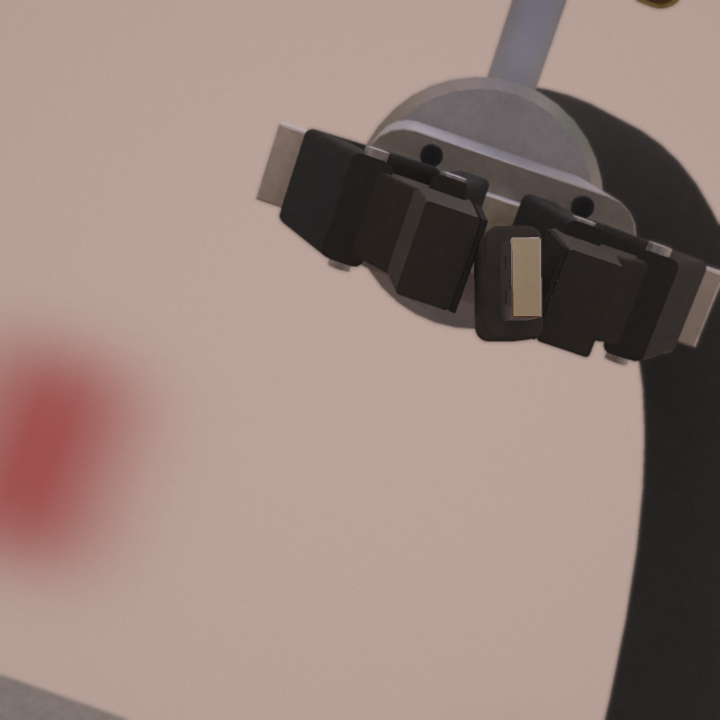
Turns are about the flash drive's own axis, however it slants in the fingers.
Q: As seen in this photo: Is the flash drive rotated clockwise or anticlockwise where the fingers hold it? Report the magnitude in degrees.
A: Anticlockwise, 19°

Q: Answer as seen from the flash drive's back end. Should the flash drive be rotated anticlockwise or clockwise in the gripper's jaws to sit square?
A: Anticlockwise

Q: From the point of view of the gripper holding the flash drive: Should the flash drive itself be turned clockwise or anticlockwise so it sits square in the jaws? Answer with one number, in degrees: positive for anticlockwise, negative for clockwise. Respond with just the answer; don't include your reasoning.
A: +19

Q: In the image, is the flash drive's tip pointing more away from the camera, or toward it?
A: Toward

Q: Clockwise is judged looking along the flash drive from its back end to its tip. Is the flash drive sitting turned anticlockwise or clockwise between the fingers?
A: Clockwise
